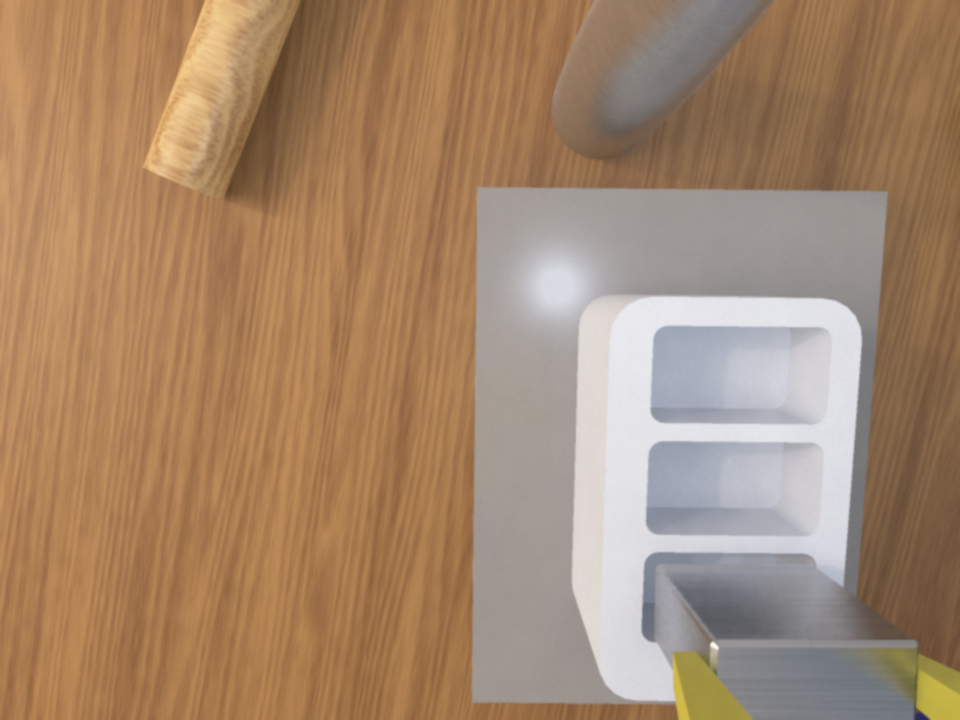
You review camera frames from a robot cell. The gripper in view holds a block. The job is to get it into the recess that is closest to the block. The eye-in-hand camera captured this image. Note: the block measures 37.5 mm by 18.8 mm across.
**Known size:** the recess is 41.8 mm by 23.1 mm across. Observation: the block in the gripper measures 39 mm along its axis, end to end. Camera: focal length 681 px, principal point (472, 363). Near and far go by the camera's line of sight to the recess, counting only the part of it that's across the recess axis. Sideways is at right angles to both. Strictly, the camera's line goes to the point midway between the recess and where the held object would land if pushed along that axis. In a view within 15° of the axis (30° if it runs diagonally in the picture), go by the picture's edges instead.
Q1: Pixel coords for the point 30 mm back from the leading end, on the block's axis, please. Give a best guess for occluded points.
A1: (791, 666)

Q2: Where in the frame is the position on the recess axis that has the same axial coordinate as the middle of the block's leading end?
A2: (735, 606)

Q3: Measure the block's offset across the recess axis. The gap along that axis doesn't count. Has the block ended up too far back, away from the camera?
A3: No

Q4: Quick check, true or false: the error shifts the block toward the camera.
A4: True

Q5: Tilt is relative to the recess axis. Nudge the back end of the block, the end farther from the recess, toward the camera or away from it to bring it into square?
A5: Away from it

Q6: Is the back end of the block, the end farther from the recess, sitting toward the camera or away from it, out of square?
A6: Toward the camera

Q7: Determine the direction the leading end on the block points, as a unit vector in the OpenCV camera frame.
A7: [0.00, -0.07, 1.00]

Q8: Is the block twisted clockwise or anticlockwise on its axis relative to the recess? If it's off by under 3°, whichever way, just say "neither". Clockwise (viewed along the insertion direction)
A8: neither

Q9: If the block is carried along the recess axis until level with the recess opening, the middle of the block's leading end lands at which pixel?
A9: (726, 593)

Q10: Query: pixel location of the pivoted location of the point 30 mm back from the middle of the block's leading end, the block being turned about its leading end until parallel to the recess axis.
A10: (791, 672)

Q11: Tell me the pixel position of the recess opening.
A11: (728, 598)

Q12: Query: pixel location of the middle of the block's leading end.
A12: (732, 601)

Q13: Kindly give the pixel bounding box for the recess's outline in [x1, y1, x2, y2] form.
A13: [640, 551, 817, 644]

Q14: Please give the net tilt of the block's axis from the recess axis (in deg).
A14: 2°
